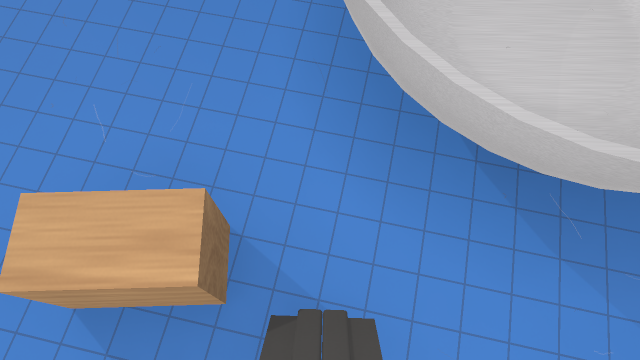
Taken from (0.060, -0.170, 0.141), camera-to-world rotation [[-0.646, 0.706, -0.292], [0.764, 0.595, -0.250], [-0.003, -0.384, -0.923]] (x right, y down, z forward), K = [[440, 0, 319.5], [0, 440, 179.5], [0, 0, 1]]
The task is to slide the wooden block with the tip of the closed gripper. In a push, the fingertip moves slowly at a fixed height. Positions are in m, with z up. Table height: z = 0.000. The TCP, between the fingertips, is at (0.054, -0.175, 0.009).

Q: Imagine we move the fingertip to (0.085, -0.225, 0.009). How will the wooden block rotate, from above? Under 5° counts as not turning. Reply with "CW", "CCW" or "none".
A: none
